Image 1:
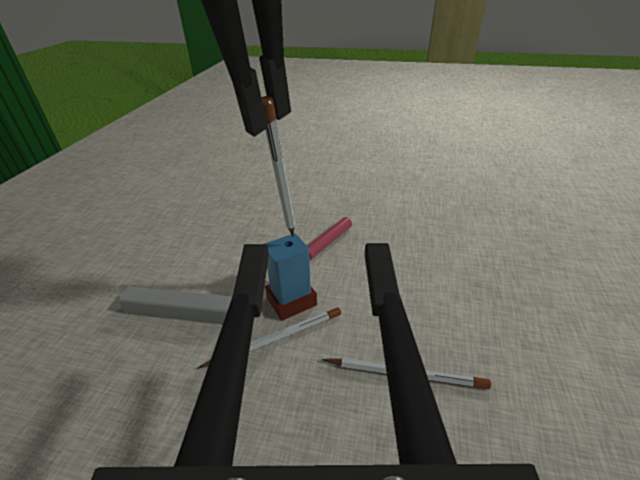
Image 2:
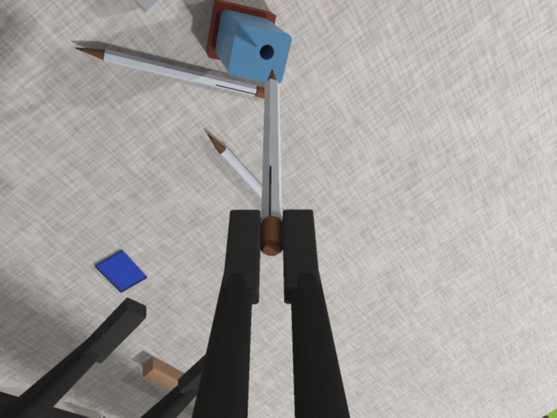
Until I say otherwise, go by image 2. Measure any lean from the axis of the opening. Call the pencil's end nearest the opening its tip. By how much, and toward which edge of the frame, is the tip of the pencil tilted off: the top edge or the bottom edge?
11° toward the top edge
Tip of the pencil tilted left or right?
Right
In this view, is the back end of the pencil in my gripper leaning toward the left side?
Yes
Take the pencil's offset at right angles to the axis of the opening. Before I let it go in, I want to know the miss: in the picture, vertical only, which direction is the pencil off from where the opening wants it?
Down
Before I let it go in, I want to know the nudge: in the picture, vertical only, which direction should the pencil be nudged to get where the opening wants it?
Up
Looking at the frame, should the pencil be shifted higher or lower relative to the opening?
Higher
